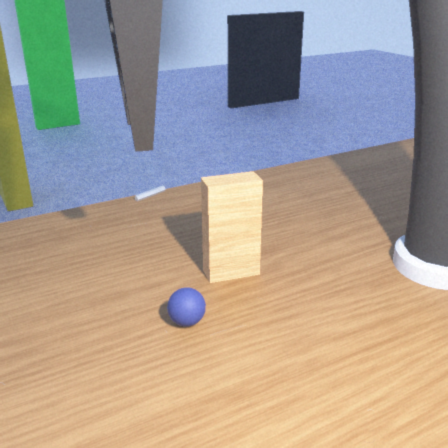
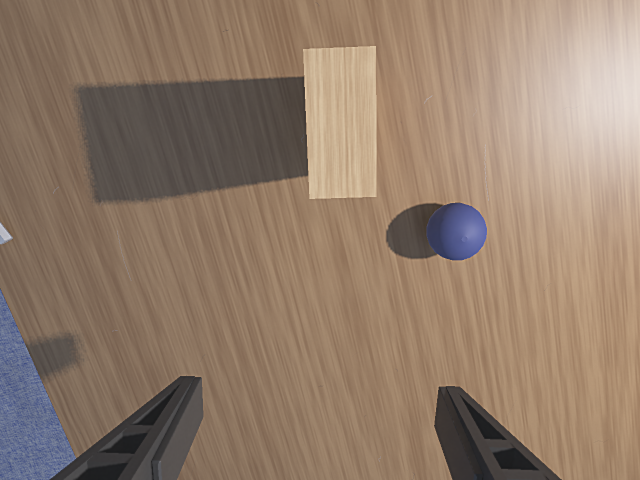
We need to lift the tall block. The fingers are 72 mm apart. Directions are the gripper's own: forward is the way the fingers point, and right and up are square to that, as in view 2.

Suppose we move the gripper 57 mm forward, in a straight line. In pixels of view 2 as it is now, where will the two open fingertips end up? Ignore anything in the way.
(238, 318) and (405, 324)

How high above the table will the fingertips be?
92 mm

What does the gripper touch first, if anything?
Nothing

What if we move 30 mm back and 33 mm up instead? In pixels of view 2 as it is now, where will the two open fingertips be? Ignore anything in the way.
(162, 349) and (480, 362)

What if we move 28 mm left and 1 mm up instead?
(113, 390) and (345, 399)

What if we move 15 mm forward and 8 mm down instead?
(215, 392) and (423, 401)

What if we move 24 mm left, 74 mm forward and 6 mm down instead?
(196, 311) and (348, 317)

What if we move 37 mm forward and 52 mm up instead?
(225, 208) and (426, 215)

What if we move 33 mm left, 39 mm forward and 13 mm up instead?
(143, 303) and (330, 310)

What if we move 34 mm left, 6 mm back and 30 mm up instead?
(73, 312) and (329, 321)
